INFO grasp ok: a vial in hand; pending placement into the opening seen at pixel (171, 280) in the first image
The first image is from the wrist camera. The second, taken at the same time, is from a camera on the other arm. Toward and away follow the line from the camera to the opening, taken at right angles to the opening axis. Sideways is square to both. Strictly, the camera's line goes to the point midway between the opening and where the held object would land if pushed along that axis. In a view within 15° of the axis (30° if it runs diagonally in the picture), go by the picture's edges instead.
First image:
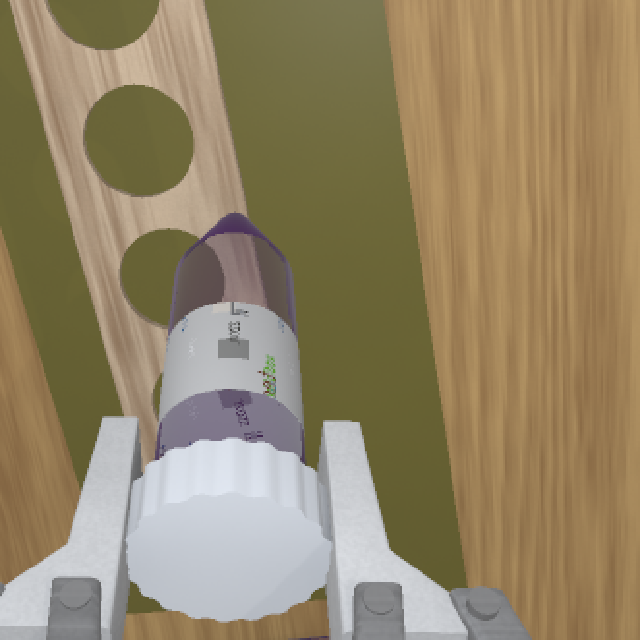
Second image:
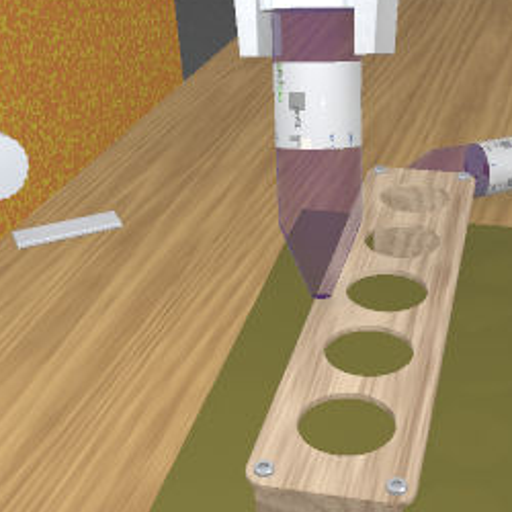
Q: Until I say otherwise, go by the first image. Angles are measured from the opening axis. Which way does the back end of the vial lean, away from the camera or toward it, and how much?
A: Away from the camera, 11 degrees.
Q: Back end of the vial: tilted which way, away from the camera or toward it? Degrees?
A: Away from the camera, 11°
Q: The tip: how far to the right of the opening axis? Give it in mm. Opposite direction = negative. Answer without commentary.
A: 7.3
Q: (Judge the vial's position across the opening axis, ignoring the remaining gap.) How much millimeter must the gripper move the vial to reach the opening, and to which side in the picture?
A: 7.3 mm to the left
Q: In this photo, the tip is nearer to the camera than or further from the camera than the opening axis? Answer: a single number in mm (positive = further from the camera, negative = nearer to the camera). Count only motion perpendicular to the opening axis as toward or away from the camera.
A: -23.8
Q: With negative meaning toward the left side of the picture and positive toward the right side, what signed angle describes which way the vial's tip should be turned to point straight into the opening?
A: +14°
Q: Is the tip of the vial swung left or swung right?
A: It's swung left.
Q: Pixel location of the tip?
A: (235, 223)
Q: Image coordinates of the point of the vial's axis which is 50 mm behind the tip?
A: (232, 354)
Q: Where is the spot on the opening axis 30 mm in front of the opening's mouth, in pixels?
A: (144, 325)
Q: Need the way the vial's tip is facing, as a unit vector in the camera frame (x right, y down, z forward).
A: [0.00, -0.60, 0.80]
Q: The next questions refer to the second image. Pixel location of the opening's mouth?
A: (386, 289)
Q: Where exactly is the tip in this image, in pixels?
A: (321, 296)
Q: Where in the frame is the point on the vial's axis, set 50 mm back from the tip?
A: (318, 144)
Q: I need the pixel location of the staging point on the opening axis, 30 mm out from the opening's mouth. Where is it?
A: (389, 211)
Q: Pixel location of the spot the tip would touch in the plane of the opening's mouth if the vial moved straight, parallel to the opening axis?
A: (321, 304)
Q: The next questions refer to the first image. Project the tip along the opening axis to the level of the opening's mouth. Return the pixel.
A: (236, 220)
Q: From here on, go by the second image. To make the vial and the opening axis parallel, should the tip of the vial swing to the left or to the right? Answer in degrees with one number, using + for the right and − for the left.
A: -1
